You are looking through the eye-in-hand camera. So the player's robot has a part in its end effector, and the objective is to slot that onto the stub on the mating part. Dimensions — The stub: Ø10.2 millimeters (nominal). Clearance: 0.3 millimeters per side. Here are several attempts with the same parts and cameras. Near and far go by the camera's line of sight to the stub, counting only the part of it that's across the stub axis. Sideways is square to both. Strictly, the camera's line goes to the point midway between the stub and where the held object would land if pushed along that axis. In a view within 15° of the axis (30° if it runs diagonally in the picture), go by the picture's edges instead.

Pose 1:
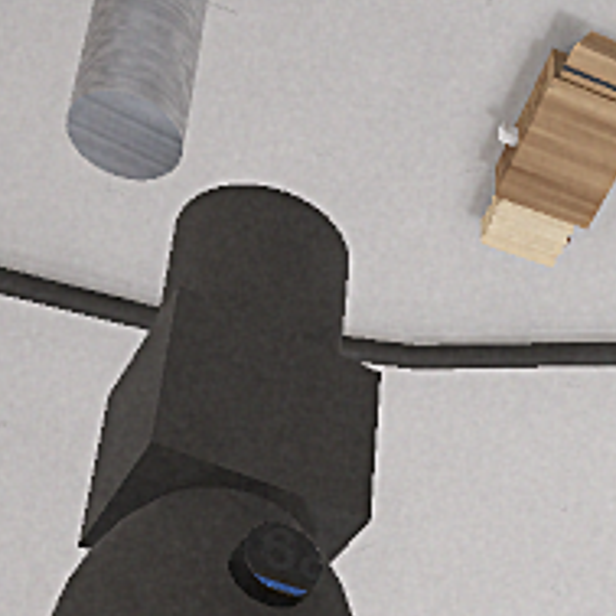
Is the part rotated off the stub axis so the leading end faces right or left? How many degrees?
1° right

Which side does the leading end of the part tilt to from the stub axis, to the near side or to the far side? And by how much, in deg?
0°
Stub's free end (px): (125, 136)
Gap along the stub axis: 0 mm

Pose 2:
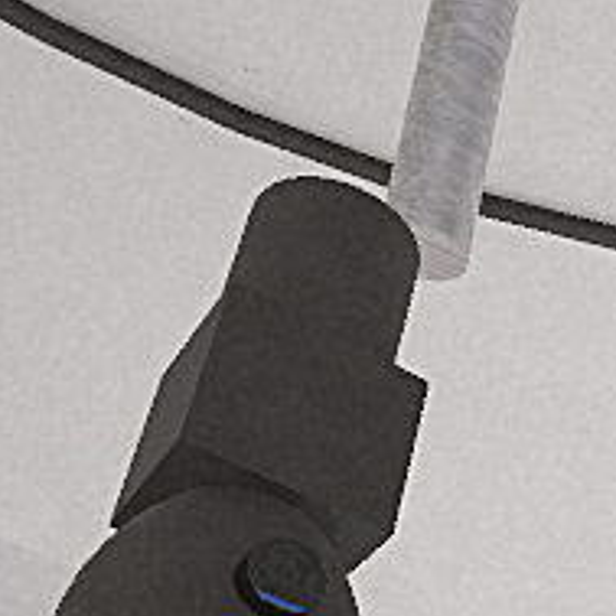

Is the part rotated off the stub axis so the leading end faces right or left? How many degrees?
2° right

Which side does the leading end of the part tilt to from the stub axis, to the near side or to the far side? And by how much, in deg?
10° to the far side
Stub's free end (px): (422, 254)
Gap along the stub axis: 7 mm

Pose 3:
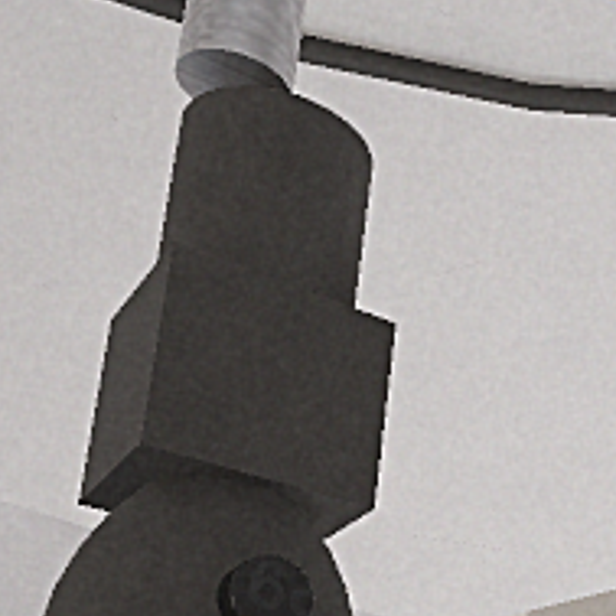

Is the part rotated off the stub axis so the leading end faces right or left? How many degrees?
0°

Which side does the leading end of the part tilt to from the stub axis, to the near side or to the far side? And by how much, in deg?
0°
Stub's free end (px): (234, 86)
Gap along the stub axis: 3 mm

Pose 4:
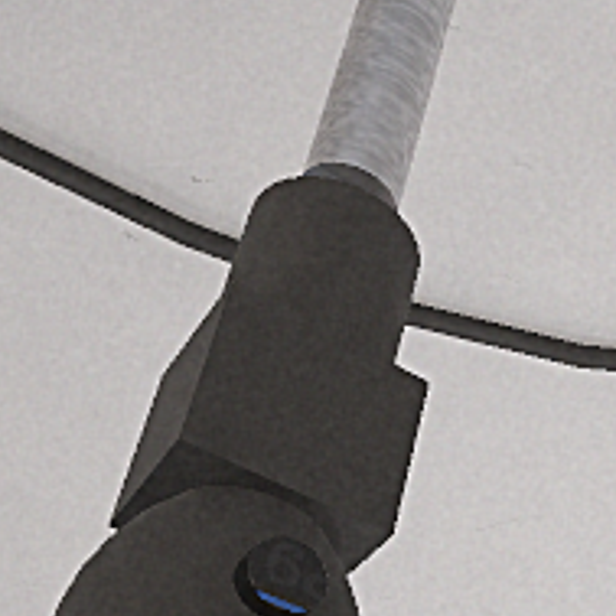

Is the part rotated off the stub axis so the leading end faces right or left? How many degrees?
0°

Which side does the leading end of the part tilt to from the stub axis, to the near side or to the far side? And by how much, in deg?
0°
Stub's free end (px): (348, 200)
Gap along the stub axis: 6 mm

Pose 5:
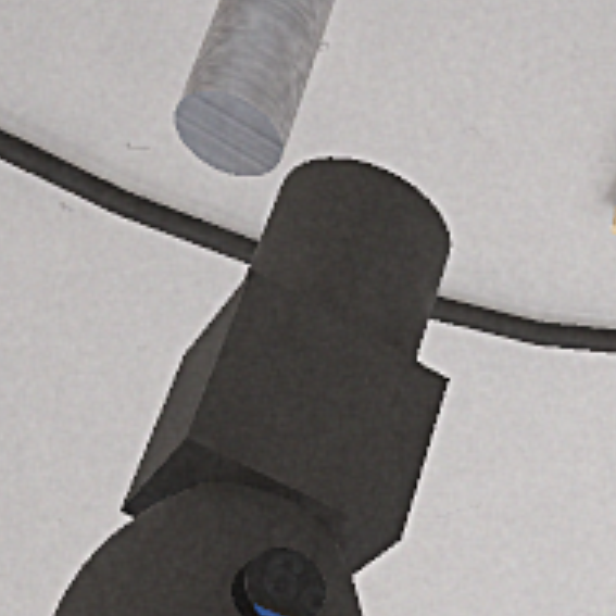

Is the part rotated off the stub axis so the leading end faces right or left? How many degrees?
2° right

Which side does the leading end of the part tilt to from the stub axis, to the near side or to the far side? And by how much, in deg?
5° to the near side
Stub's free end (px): (229, 135)
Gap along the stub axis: 2 mm

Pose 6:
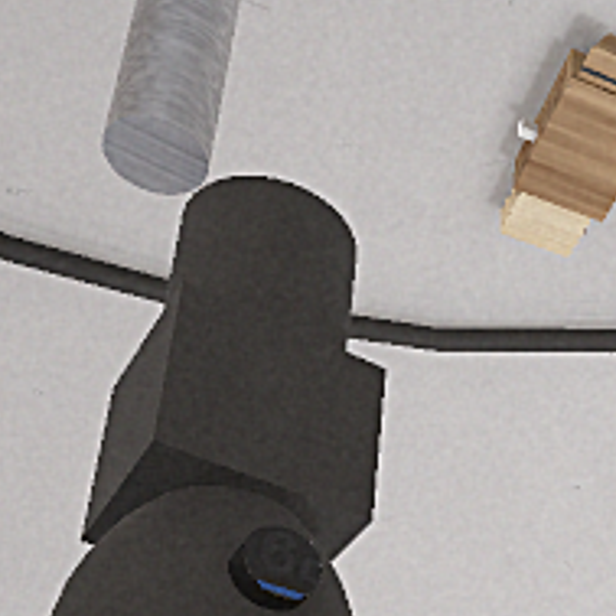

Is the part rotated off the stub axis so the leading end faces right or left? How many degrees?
0°

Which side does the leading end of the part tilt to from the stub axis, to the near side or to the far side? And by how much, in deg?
0°
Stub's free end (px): (156, 156)
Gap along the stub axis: 8 mm

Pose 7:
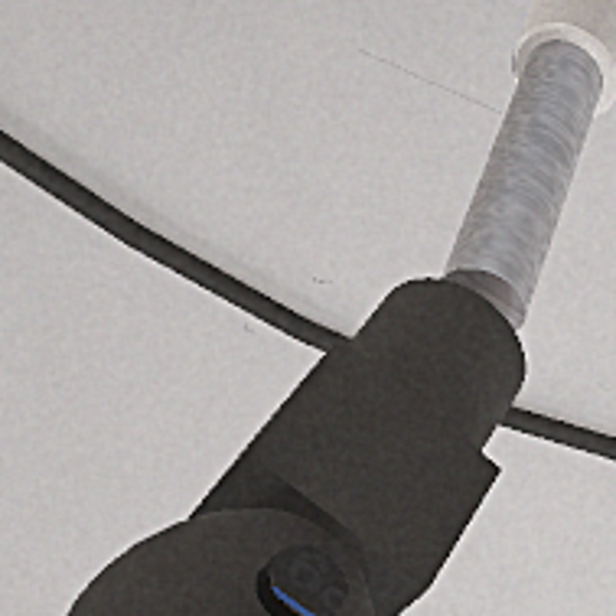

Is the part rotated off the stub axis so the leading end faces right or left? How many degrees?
10° right

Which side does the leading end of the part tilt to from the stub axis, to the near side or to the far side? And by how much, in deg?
5° to the far side
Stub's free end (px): (481, 304)
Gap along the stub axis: 7 mm

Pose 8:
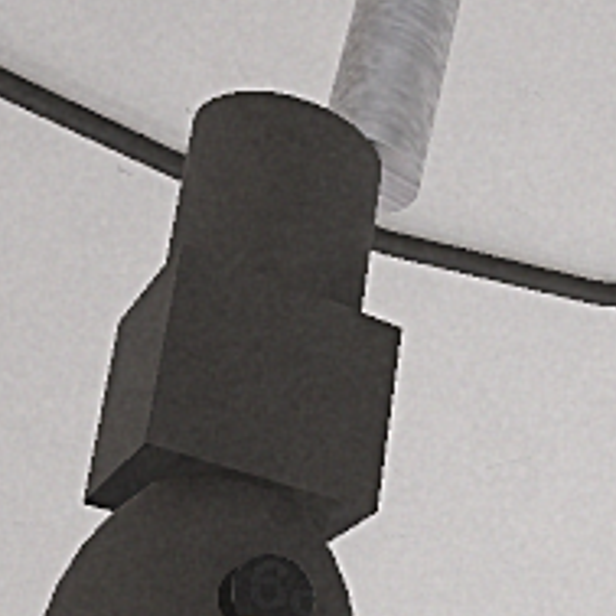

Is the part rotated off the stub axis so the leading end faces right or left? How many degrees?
4° left

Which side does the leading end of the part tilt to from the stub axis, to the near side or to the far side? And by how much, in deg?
8° to the near side
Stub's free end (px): (366, 175)
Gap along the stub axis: 2 mm
